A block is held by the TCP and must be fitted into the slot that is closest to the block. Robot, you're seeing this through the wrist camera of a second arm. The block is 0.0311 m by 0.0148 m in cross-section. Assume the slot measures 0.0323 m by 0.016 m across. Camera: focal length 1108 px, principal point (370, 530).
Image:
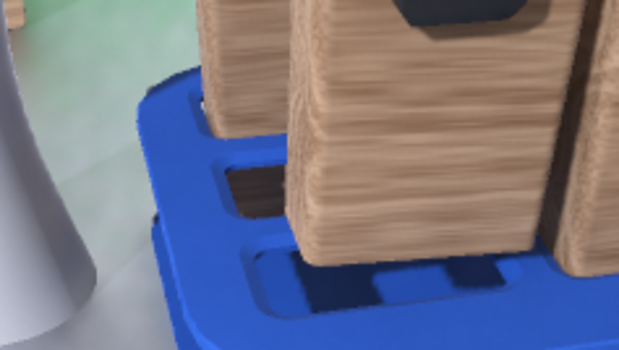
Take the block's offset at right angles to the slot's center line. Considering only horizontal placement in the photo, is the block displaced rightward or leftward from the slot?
It's displaced rightward.

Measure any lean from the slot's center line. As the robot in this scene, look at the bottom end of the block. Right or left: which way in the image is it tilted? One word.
left

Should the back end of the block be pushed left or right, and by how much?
Left, 3.3°

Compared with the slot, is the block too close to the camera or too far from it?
Too far
